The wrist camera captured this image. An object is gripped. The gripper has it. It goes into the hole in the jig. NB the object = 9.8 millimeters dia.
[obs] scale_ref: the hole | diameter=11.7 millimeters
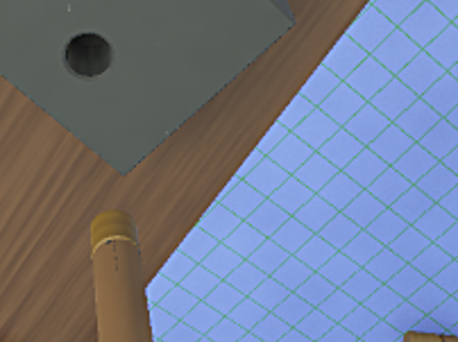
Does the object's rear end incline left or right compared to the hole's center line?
Right
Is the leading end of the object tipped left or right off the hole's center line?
Left
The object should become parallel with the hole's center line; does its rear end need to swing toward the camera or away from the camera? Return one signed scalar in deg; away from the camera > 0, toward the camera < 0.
-1
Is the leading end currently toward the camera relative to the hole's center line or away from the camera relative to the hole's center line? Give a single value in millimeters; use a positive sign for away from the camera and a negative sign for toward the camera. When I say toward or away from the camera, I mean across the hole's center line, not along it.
15.9
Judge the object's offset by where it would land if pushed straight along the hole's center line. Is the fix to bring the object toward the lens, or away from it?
Toward the lens, 15.9 mm.
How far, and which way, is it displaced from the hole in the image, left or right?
6.2 mm right
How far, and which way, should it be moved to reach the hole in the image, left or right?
6.2 mm left
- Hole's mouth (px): (89, 56)
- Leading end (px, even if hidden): (113, 226)
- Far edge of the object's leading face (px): (112, 241)
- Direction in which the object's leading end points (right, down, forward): [-0.11, -0.54, 0.83]
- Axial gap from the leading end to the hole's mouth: 51.4 mm
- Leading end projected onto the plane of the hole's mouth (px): (112, 114)
